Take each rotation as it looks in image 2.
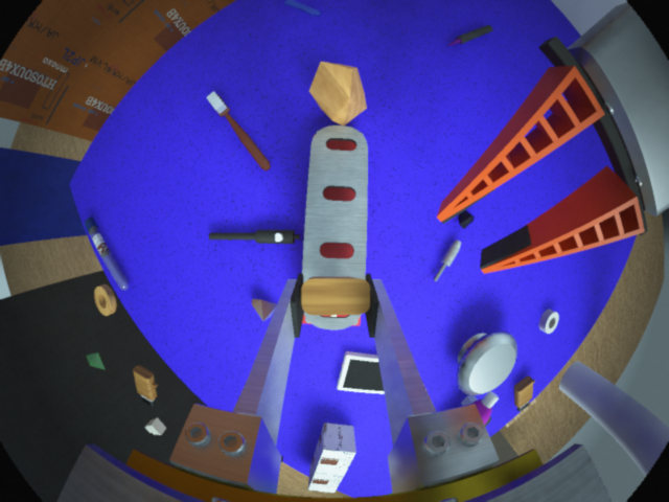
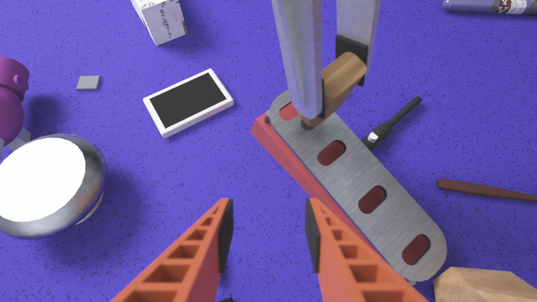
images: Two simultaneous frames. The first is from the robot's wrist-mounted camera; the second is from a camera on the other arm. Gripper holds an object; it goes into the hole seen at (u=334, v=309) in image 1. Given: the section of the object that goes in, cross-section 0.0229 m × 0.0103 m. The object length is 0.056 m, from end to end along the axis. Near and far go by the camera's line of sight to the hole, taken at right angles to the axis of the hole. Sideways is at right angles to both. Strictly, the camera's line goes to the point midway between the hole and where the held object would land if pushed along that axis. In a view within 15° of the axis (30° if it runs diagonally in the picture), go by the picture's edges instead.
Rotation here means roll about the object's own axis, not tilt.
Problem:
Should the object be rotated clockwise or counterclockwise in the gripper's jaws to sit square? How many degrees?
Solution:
0°

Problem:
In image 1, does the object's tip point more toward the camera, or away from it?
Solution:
Away
